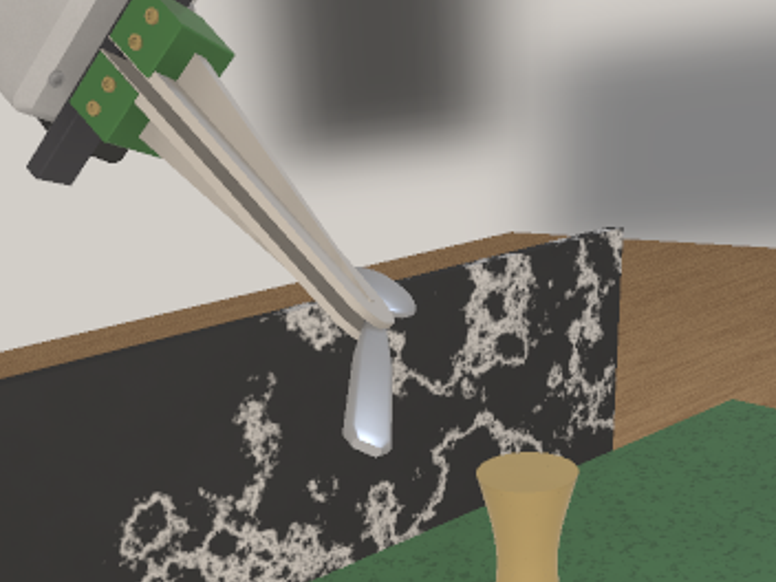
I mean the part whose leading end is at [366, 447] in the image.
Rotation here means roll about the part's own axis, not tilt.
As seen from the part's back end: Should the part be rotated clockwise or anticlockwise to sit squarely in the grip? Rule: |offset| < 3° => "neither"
anticlockwise
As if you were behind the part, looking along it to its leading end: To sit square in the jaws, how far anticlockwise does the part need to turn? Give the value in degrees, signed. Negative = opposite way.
18
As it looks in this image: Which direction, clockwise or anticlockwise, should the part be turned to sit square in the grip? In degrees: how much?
18° clockwise
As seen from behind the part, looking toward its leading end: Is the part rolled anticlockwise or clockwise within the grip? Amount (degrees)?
18° clockwise
